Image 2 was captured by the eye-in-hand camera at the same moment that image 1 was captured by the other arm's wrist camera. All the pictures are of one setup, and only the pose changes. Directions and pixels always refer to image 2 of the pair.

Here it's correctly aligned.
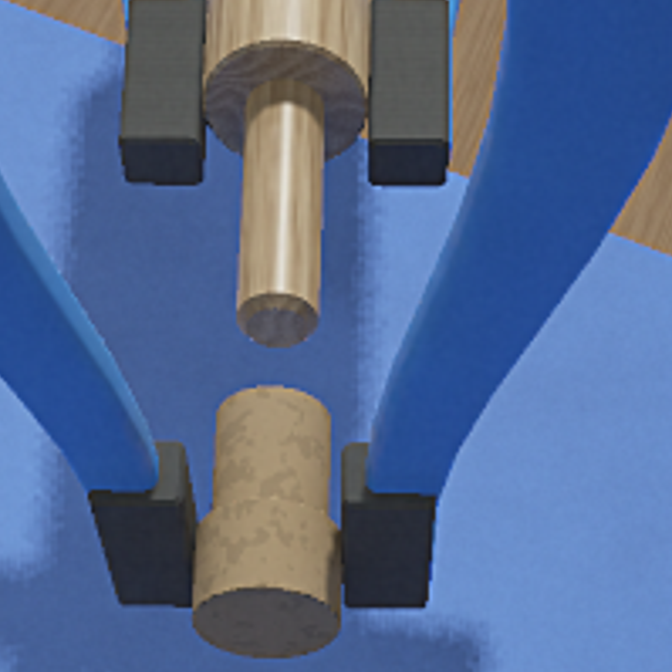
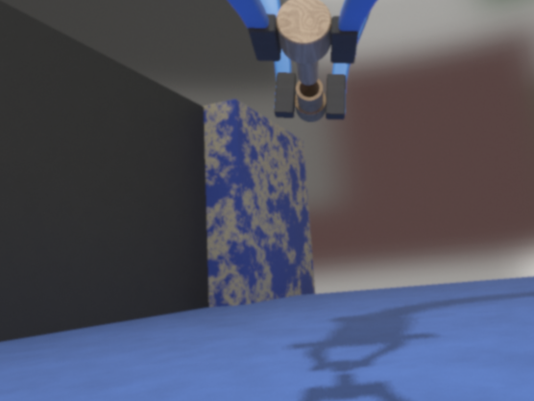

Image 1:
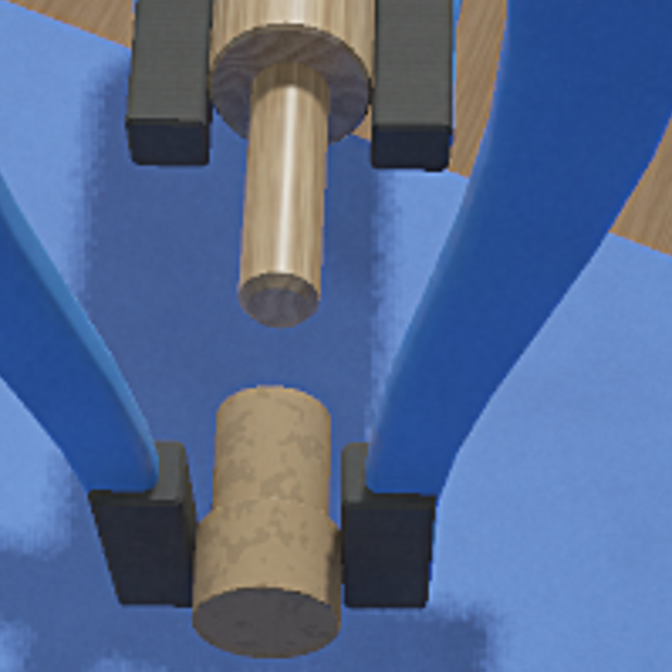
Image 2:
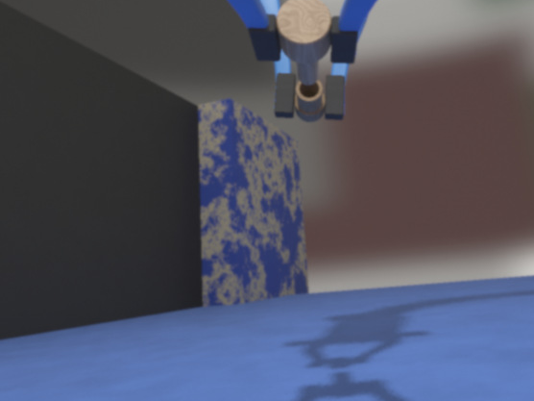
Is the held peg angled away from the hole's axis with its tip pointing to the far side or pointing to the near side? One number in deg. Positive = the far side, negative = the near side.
0
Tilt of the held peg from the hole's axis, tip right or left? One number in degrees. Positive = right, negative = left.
1
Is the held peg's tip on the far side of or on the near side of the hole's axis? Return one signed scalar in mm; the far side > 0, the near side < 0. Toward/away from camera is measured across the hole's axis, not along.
-1.4
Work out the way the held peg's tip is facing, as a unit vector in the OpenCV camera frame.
[-0.01, 0.28, 0.96]

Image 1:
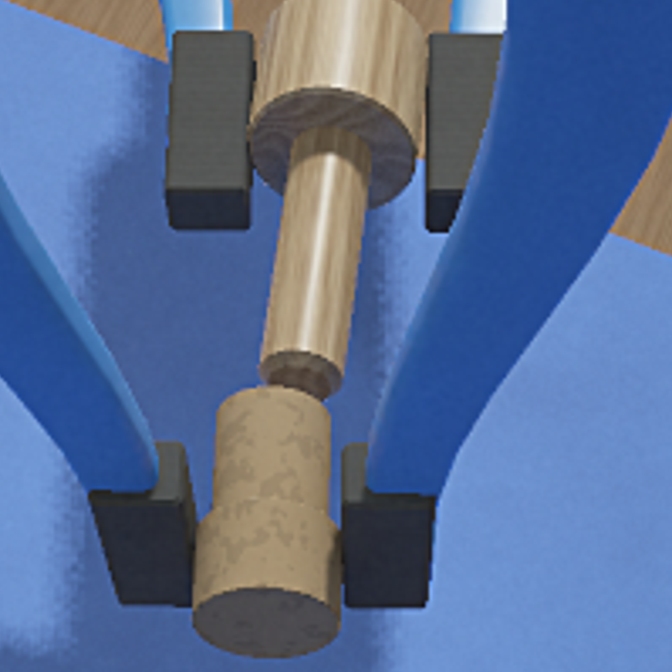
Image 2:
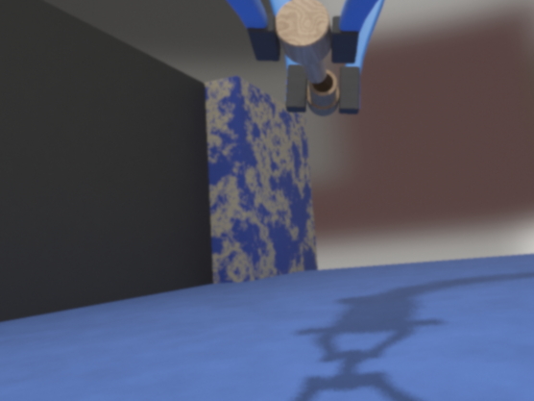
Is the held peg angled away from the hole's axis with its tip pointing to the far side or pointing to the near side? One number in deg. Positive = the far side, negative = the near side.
-1
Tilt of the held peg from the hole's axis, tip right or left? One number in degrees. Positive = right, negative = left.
5
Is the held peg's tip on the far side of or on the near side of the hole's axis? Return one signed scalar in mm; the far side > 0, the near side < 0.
2.6
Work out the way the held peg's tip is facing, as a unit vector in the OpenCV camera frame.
[0.09, 0.24, 0.97]

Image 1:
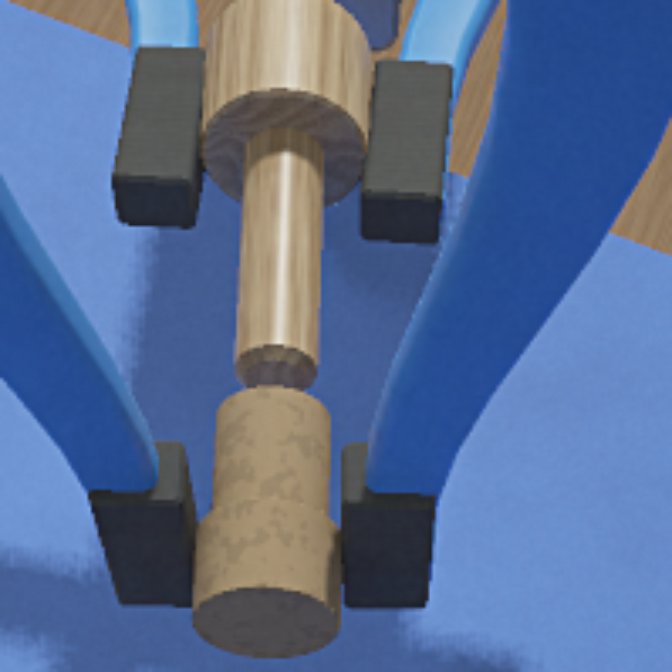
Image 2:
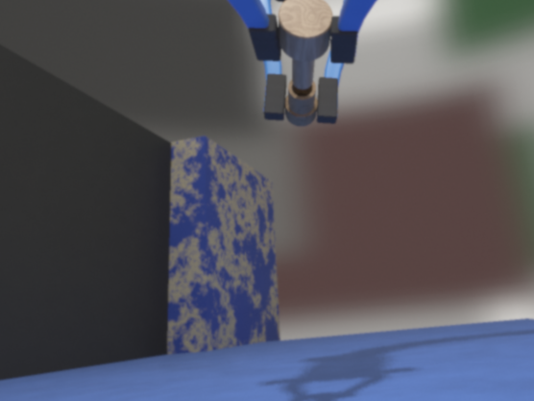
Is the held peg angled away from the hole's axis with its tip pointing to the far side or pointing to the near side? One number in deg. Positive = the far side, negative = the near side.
0
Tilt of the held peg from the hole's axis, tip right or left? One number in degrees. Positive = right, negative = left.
0
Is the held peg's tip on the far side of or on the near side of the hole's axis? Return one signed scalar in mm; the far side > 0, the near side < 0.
0.0
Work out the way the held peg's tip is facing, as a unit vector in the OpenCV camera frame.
[-0.08, 0.37, 0.93]

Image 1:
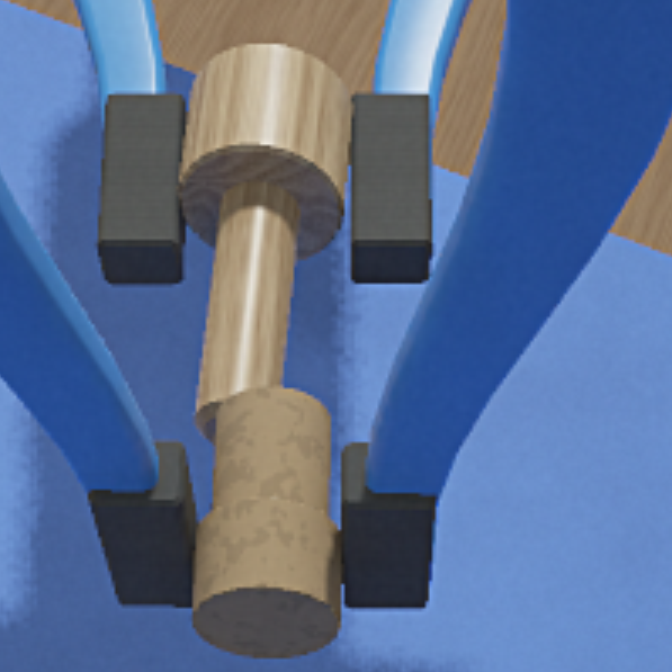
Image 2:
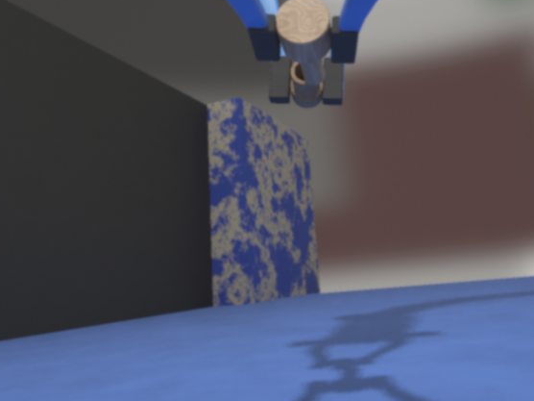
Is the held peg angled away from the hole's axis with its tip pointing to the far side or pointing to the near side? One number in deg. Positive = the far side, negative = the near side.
-1
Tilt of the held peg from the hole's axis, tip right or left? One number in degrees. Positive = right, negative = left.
3
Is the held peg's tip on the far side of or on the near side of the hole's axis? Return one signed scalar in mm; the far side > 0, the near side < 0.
-3.4
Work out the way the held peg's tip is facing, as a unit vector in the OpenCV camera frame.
[0.06, 0.28, 0.96]
